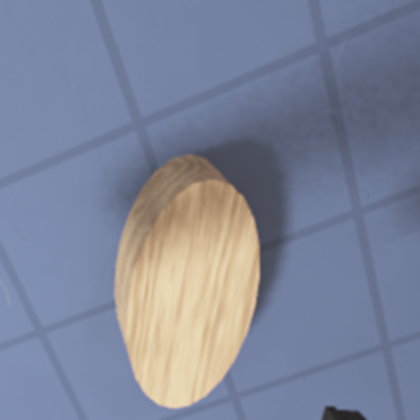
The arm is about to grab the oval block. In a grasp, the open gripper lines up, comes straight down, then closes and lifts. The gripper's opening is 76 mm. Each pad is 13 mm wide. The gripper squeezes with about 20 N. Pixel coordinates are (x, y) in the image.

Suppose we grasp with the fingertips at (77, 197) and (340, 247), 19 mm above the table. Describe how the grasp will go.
It's held firmly, and lifts cleanly.
